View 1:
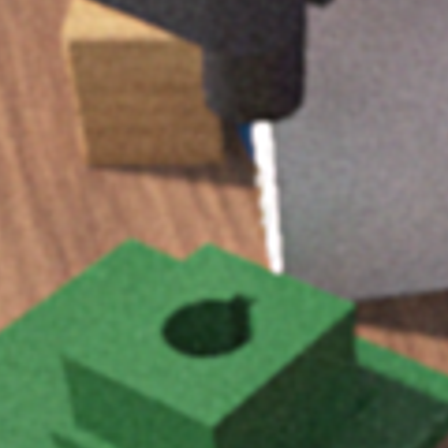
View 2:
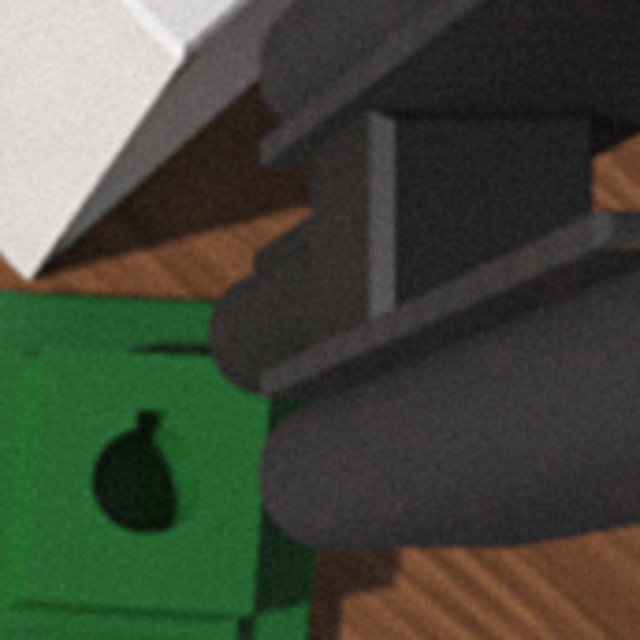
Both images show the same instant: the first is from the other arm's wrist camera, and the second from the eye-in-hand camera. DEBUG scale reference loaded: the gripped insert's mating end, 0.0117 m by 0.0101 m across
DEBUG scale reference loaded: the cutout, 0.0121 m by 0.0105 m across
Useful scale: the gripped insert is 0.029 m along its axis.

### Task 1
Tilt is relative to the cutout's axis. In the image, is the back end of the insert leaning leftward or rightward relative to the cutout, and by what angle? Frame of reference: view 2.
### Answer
Rightward, 6°
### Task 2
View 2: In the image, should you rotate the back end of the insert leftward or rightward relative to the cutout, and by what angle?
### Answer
Leftward, 6°
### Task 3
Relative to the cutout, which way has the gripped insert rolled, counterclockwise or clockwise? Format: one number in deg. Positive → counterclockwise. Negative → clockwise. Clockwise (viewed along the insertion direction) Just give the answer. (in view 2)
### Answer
5
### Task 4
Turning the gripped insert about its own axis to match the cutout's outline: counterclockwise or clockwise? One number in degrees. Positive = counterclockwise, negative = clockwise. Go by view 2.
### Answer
-5
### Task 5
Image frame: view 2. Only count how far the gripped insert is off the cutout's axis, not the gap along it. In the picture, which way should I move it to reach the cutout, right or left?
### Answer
left
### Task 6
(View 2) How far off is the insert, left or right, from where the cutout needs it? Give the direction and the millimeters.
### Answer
2.9 mm right
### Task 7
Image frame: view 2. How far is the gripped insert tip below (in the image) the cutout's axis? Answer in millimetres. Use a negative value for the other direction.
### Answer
-7.6
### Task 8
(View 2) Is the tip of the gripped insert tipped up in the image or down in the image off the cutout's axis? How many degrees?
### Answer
1° up
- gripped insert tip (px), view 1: (253, 95)
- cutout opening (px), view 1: (209, 328)
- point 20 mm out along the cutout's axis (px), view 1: (189, 164)
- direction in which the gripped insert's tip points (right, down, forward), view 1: [-0.05, 0.62, 0.78]
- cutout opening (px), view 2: (147, 480)
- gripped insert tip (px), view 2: (269, 334)
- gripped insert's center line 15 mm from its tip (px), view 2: (369, 282)
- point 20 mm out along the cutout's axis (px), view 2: (214, 440)
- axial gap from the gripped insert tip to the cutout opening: 24.4 mm
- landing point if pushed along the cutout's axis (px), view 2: (178, 400)
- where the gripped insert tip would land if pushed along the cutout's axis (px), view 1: (271, 298)
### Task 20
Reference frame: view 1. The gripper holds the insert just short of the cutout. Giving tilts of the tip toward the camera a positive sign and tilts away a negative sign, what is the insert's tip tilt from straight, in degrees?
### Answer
-5°
